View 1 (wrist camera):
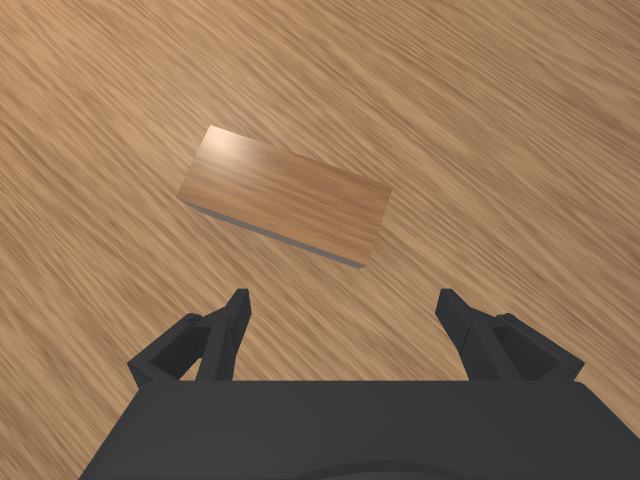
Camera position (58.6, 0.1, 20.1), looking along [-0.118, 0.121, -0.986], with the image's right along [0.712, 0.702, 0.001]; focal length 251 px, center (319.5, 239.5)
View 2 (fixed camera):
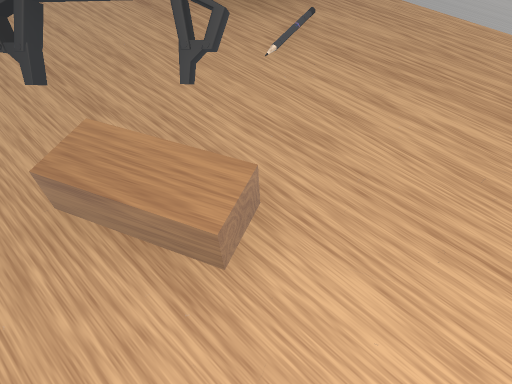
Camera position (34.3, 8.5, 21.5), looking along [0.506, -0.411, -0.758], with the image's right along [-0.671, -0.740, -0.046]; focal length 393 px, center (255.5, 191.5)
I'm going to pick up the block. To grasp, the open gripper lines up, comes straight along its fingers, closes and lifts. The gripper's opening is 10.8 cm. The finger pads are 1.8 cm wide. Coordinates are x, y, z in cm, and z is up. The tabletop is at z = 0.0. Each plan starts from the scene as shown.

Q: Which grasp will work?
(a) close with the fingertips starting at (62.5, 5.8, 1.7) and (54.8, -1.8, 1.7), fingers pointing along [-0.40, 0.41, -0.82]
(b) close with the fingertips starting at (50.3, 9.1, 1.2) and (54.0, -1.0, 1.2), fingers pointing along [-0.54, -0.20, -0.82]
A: (b)

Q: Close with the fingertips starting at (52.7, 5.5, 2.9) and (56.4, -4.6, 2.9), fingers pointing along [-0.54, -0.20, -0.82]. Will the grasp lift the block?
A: No.

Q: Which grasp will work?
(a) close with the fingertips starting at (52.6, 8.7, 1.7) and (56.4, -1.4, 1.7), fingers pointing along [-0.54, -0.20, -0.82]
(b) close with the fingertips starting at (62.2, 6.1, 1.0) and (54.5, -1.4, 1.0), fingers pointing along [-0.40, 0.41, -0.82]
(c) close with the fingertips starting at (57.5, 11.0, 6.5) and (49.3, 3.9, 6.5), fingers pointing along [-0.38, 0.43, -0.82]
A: (a)

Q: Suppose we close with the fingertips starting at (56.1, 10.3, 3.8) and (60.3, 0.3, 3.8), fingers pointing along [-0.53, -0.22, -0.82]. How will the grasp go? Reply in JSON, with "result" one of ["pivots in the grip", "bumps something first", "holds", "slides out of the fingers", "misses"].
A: {"result": "holds"}

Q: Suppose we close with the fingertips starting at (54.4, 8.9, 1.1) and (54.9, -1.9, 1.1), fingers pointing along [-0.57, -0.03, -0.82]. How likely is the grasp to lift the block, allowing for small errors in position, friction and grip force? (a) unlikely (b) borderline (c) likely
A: c

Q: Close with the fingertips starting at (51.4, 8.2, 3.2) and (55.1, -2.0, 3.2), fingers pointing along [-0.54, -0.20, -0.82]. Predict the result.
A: It's held firmly, and lifts cleanly.

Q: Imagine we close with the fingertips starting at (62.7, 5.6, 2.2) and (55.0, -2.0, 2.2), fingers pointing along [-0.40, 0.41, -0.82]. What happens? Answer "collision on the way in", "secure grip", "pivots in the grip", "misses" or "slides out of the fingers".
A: slides out of the fingers

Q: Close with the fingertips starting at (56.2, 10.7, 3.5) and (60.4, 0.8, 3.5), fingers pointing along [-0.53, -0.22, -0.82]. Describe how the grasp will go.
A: It's held firmly, and lifts cleanly.
